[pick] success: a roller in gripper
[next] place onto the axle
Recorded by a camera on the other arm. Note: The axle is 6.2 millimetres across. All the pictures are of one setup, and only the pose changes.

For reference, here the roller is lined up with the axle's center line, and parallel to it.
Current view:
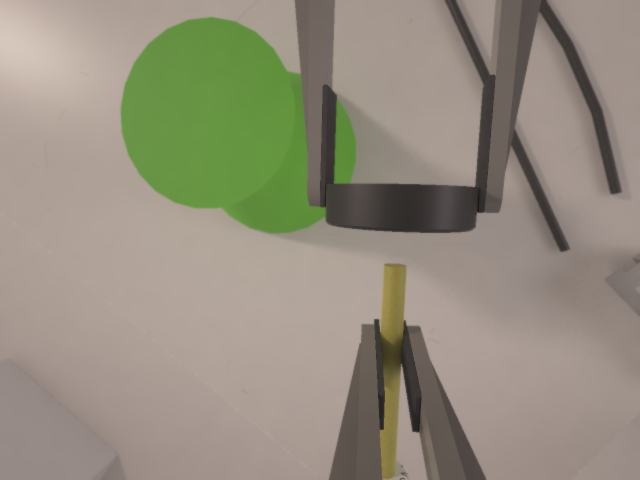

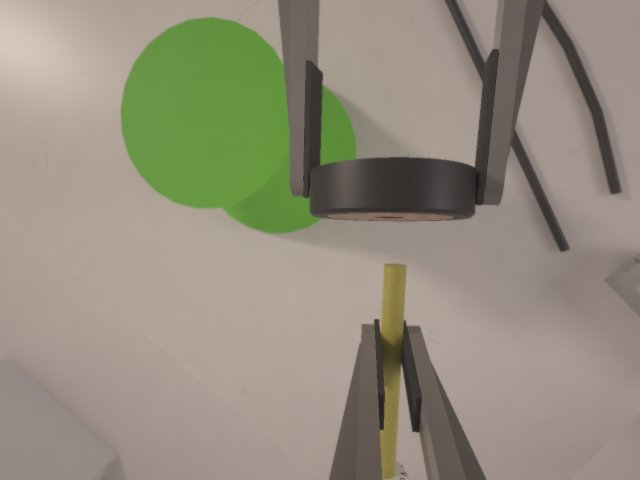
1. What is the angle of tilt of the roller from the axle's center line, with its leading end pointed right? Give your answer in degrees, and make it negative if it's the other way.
1.6
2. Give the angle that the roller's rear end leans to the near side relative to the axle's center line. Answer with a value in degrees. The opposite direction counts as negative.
-6.2
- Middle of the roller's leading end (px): (388, 217)
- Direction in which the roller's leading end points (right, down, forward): [-0.02, 1.00, 0.01]
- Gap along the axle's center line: 13.5 mm

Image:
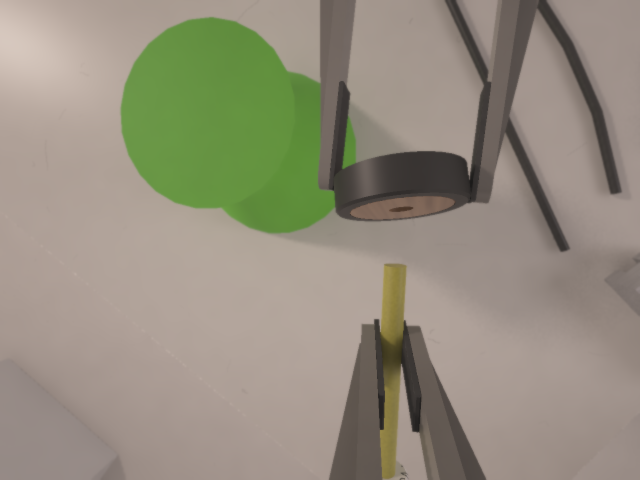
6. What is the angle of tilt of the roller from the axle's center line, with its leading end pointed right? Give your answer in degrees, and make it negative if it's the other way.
8.1
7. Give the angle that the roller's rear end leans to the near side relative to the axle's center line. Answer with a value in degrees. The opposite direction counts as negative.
-12.9
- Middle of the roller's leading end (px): (401, 209)
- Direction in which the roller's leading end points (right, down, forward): [0.06, 0.99, -0.13]
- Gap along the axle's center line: 15.0 mm
